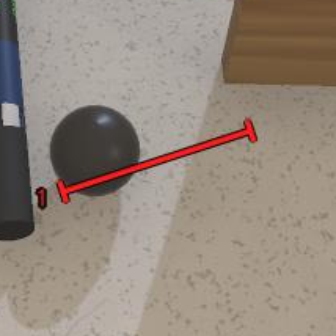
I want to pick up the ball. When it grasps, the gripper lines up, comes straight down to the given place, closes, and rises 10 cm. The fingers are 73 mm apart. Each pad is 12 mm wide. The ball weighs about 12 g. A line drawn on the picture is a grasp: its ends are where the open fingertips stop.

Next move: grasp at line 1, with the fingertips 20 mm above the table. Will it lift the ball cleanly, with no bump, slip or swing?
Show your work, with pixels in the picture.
Open fingertips: [63, 191] and [250, 130]
Way in: clear.
The fingers overlap it by 12 mm from their tips.
They only catch its edge, so the first finger pushes it aside.
Answer: No
